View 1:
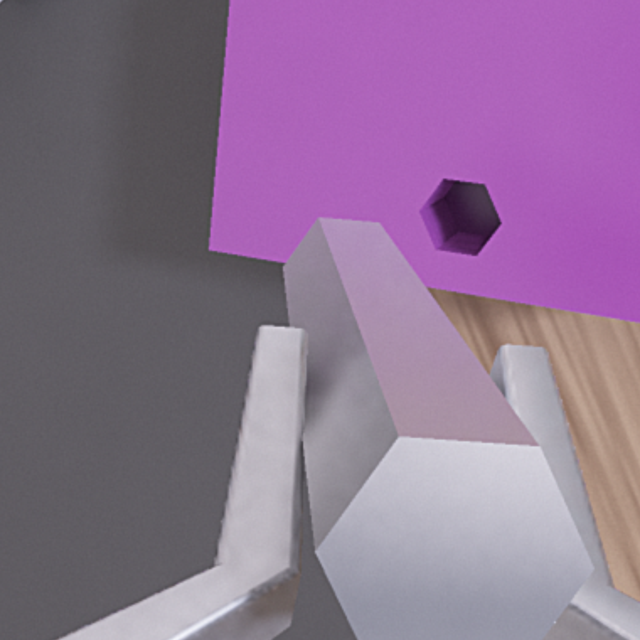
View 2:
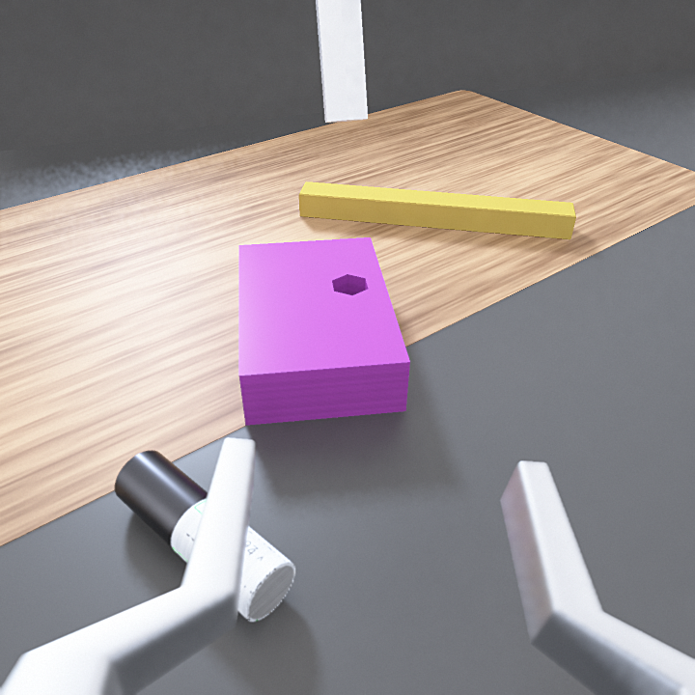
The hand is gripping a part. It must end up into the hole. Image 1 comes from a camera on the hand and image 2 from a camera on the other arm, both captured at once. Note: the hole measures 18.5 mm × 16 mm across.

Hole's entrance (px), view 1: (460, 217)
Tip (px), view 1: (343, 272)
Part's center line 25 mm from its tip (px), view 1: (359, 312)
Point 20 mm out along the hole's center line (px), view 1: (440, 231)
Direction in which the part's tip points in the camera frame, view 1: [-0.07, -0.10, 0.99]
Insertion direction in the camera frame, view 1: [0.31, -0.09, 0.95]
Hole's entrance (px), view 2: (349, 284)
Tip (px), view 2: (346, 120)
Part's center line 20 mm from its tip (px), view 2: (342, 65)
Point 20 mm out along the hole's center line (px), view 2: (350, 247)
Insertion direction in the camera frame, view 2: [0.00, 0.78, 0.62]
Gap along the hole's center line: 78.3 mm
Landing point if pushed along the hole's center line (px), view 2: (345, 287)
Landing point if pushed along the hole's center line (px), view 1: (450, 204)
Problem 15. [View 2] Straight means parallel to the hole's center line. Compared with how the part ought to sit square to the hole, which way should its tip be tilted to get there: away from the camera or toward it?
Away from the camera
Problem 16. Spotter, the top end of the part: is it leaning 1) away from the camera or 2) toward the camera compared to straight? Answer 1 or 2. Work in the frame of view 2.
1
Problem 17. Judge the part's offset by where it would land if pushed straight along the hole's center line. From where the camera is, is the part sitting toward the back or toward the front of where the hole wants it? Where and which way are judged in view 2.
front
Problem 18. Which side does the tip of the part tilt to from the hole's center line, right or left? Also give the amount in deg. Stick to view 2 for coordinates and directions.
4.6° right
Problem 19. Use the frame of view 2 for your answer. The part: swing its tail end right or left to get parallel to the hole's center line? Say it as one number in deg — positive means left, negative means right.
-4.6
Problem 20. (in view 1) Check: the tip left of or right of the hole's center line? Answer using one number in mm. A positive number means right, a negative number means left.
-2.2
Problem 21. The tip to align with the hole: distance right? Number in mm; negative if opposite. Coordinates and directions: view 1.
2.2
